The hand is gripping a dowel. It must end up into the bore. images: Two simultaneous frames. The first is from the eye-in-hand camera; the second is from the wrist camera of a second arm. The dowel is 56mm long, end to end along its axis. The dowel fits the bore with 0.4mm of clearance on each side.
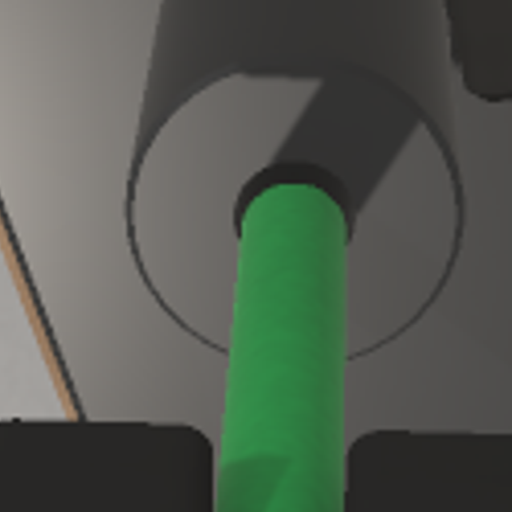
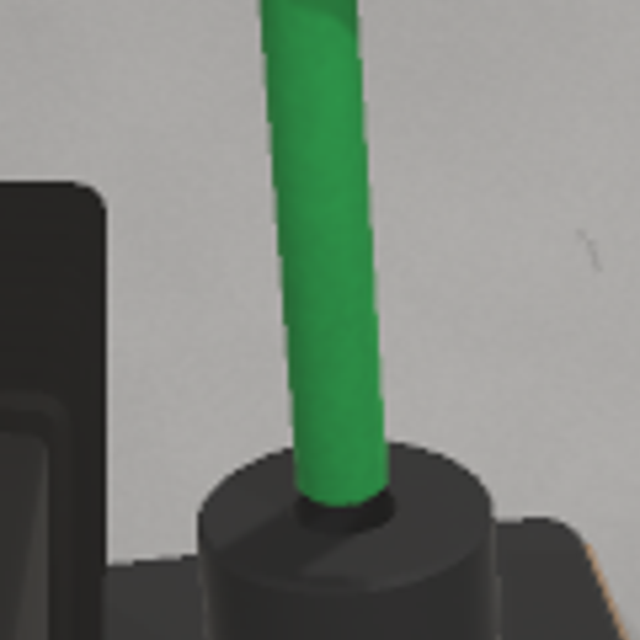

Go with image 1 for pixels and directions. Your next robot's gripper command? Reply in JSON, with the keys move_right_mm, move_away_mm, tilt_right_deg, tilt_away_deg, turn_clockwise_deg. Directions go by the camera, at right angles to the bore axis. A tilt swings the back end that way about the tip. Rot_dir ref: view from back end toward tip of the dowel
{"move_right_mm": 0.0, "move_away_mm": 0.0, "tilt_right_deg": 0, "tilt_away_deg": 0, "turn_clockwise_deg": 0}
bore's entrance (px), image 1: [294, 218]
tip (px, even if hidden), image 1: [294, 227]
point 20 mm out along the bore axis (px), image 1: [285, 410]
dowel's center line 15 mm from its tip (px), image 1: [286, 366]
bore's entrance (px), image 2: [343, 507]
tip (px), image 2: [342, 490]
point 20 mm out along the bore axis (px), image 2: [318, 156]
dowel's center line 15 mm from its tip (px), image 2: [324, 230]
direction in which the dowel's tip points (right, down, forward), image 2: [0.09, 0.90, 0.42]
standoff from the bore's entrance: 1 mm
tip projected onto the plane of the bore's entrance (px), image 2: [343, 507]
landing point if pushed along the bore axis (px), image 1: [294, 218]
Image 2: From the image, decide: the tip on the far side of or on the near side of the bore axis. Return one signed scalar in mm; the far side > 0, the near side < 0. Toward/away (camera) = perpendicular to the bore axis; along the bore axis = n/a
0
